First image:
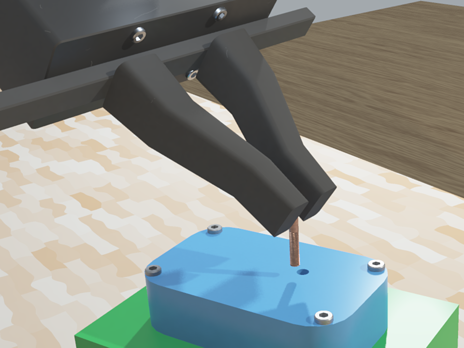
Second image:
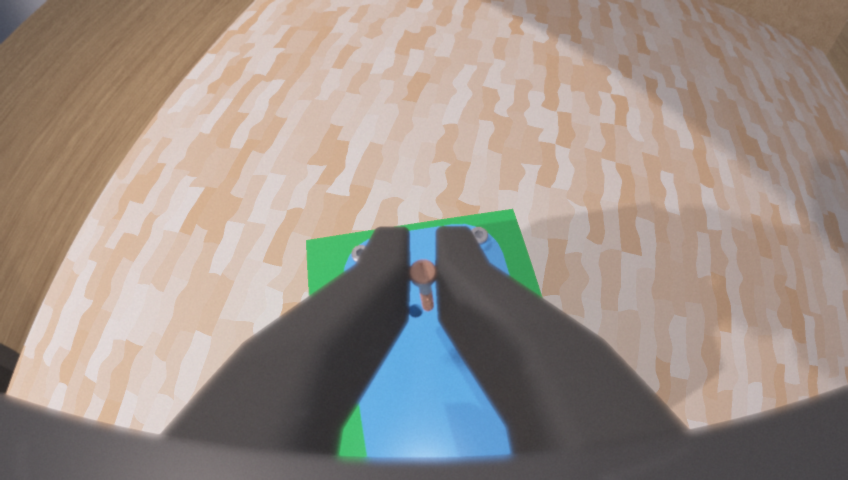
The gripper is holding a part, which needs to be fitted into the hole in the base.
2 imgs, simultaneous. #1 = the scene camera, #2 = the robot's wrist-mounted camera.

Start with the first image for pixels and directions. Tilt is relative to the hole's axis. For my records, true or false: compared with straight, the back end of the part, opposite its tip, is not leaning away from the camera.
False

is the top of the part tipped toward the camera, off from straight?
no

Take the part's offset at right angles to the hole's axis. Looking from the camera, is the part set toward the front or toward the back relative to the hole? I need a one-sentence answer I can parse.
It is set toward the front.

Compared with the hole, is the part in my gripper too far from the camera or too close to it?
It's too close to the camera.
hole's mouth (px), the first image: (302, 271)
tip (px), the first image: (294, 265)
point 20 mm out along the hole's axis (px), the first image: (299, 212)
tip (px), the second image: (428, 306)
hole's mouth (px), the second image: (415, 310)
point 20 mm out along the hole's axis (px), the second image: (413, 276)
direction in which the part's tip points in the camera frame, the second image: [0.05, 0.48, 0.87]
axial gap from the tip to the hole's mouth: 4 mm
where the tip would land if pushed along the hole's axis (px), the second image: (428, 311)
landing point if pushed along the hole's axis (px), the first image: (295, 275)

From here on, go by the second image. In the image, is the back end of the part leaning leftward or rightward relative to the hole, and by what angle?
Leftward, 4°

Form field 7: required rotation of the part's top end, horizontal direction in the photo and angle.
Right, 4°
